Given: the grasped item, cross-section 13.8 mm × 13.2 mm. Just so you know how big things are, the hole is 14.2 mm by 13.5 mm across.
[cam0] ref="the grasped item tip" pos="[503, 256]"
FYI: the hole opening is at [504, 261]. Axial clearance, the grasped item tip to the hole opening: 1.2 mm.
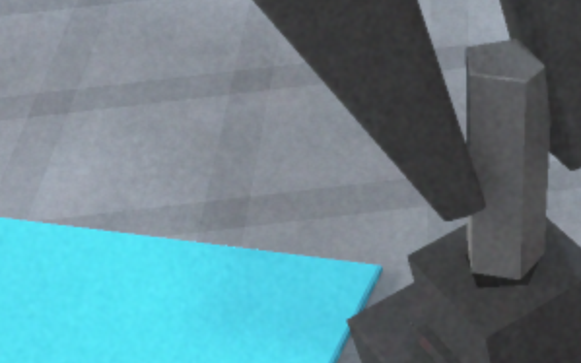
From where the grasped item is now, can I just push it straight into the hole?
Not yet. Swing the grasped item's top 9° to the left and 6° nearer to the camera, pivoting on its lower end. Twist it 10° anticlockwise, as seen from its top. Then slide it straight in.
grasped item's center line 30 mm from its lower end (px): [505, 107]
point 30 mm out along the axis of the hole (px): [479, 126]
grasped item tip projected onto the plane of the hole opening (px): [504, 261]
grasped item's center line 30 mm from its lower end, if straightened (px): [478, 120]
